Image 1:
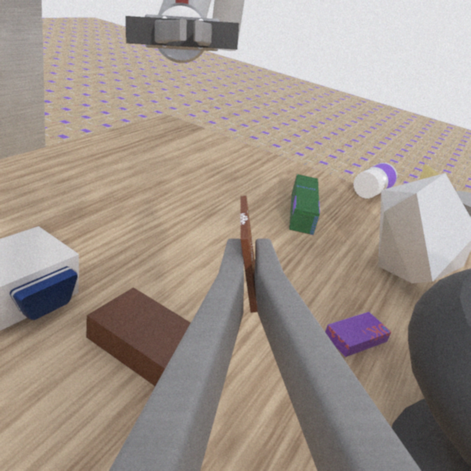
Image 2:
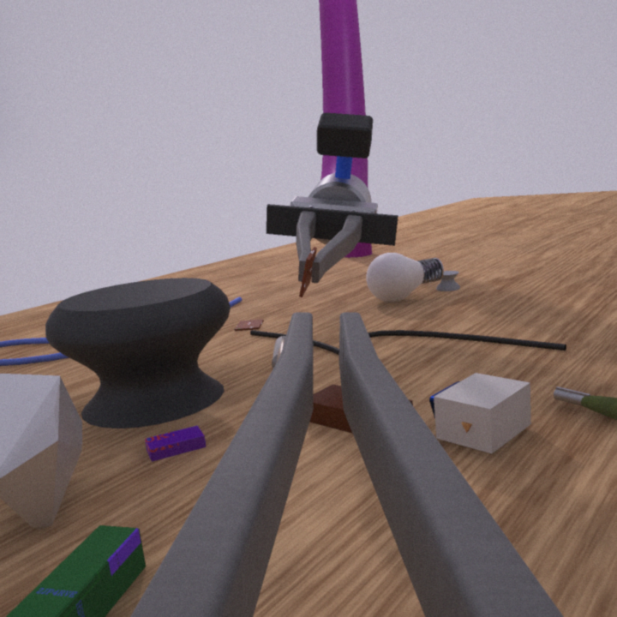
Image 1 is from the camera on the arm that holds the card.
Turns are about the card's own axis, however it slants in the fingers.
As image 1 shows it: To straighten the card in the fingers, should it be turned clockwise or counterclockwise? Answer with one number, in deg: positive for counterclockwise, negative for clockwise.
-7
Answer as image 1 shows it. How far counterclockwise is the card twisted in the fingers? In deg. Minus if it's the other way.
7
